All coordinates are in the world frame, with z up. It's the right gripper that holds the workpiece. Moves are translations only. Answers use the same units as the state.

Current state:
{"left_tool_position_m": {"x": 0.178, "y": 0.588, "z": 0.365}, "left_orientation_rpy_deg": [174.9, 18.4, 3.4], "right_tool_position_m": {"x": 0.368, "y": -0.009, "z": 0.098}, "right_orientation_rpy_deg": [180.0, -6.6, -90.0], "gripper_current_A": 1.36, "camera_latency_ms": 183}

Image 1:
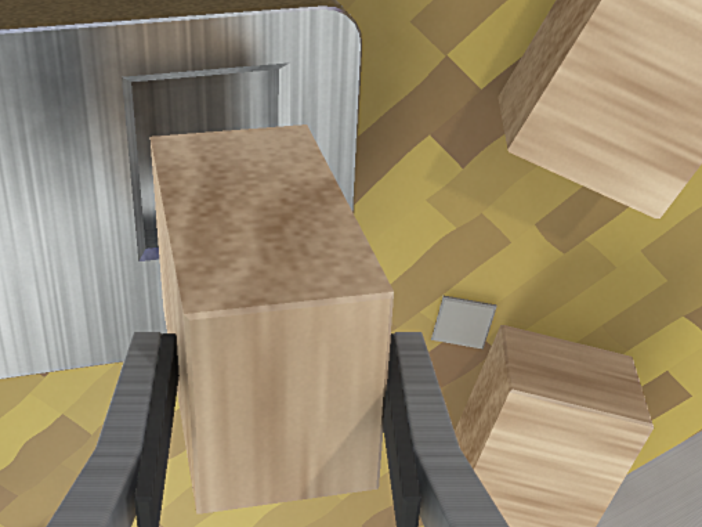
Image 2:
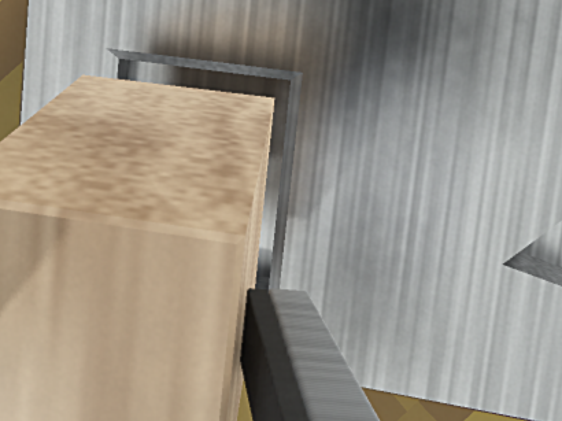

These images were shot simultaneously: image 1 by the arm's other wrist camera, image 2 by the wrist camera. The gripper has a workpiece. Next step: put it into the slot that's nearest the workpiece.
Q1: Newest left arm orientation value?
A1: [174.9, 18.4, 3.4]
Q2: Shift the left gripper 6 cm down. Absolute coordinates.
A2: {"x": 0.178, "y": 0.588, "z": 0.305}
